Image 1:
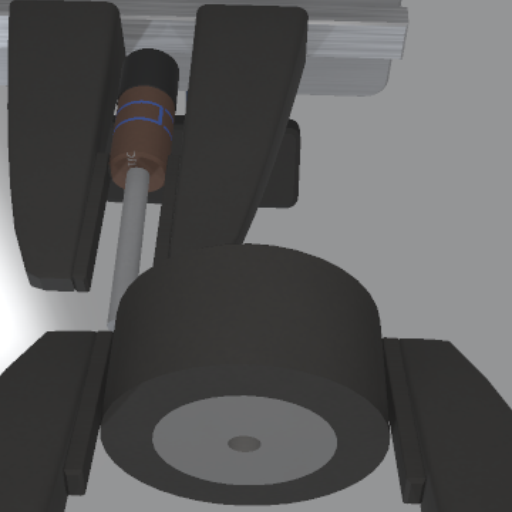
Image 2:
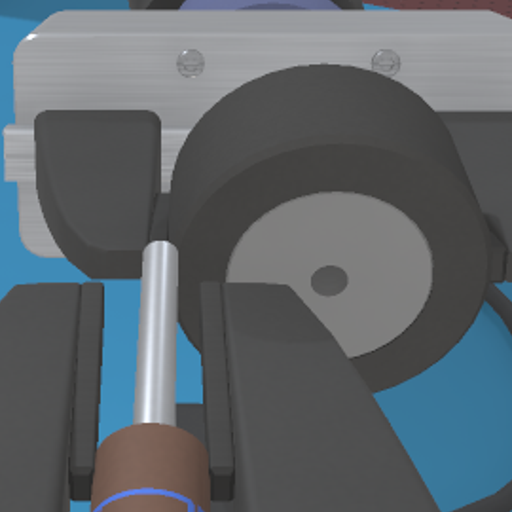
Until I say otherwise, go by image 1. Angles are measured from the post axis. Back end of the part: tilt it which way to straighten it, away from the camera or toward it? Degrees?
Away from the camera, 3°
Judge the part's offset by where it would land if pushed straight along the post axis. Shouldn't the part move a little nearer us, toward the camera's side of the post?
No
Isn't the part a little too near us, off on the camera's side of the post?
Yes
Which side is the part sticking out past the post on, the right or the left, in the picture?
right
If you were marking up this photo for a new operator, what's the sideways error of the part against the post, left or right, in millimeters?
Right, 20 mm
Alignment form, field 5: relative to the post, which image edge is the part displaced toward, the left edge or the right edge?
Right edge
